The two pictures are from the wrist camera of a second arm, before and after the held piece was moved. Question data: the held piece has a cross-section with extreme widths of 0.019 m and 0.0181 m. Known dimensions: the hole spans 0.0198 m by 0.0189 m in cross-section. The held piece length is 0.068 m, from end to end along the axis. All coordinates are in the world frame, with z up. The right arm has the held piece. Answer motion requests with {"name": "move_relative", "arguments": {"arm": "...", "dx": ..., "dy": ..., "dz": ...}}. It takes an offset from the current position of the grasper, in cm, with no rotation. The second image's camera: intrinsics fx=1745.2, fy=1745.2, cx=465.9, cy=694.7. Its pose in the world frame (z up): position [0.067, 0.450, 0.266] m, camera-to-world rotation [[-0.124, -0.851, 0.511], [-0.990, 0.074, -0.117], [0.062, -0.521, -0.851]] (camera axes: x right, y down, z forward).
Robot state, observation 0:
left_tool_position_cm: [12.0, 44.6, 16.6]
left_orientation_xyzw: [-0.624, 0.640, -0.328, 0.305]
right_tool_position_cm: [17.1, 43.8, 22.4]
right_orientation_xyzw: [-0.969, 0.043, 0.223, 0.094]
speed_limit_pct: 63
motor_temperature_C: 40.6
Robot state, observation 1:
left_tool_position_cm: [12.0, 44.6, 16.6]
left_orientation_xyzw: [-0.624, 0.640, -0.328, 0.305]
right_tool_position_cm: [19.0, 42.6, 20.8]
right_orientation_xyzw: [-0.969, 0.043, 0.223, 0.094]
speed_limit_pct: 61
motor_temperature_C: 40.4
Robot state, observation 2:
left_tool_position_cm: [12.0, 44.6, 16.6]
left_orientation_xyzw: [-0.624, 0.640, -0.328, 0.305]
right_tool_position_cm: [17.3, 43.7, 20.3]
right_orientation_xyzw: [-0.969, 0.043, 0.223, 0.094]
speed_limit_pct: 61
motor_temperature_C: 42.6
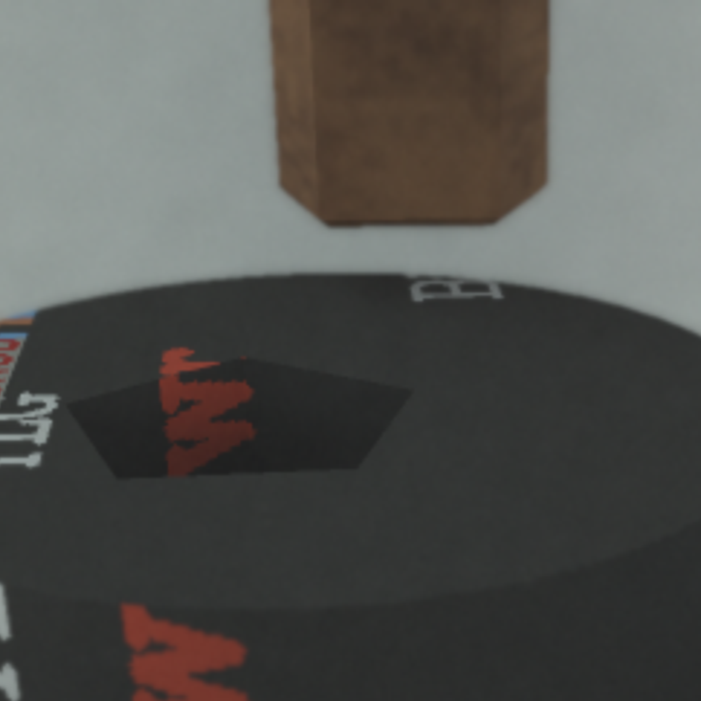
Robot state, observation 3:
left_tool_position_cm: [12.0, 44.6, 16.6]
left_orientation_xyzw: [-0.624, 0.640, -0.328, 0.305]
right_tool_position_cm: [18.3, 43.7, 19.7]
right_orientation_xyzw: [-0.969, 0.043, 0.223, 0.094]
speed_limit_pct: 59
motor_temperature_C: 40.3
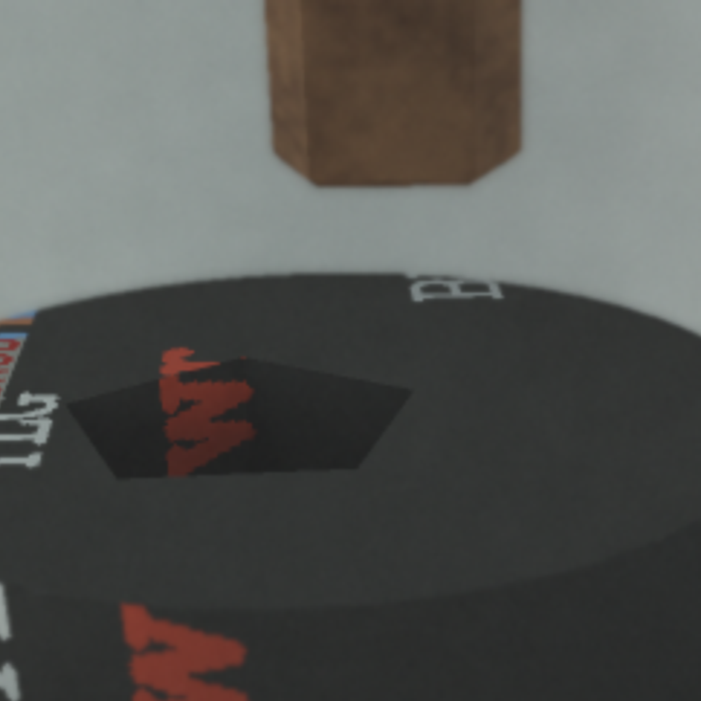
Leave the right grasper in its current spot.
{"name": "move_relative", "arguments": {"arm": "right", "dx": 0.0, "dy": 0.0, "dz": 0.0}}
